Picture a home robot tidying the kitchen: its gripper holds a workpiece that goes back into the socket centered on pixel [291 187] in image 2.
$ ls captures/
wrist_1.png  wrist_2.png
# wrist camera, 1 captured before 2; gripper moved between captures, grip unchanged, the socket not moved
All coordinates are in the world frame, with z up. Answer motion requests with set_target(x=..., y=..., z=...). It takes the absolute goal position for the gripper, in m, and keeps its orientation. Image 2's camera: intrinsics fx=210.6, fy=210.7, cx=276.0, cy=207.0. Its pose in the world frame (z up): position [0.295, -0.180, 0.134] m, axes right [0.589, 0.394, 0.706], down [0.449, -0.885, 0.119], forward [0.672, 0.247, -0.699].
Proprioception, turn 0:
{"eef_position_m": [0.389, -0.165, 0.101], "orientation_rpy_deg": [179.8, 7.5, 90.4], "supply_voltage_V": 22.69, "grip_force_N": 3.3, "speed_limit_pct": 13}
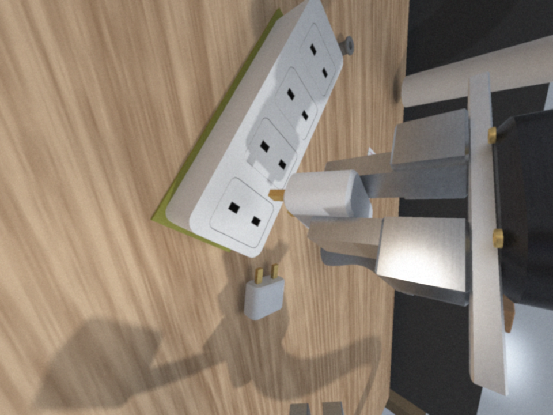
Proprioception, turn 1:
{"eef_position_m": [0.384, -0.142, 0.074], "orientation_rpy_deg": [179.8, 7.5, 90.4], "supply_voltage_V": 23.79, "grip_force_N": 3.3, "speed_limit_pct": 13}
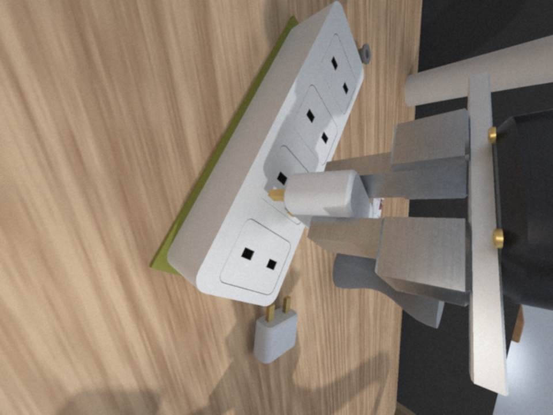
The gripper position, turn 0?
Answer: [0.389, -0.165, 0.101]
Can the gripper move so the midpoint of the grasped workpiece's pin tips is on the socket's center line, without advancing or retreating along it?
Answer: set_target(x=0.390, y=-0.127, z=0.074)
